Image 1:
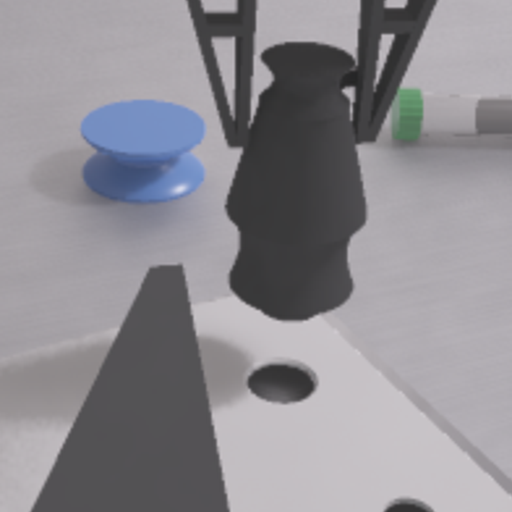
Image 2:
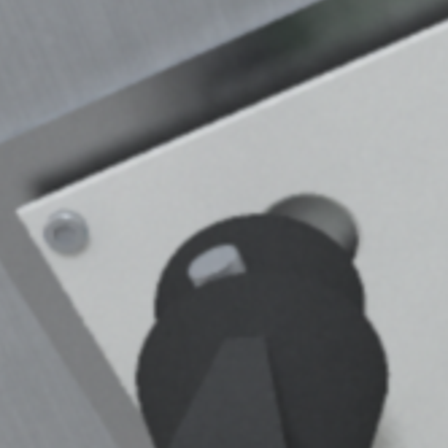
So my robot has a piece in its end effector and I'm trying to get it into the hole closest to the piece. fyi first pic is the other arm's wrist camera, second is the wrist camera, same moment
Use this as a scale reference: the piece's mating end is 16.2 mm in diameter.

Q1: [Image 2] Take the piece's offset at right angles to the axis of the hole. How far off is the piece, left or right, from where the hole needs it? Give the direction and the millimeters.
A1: 7.3 mm left
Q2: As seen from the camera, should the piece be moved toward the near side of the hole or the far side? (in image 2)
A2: far
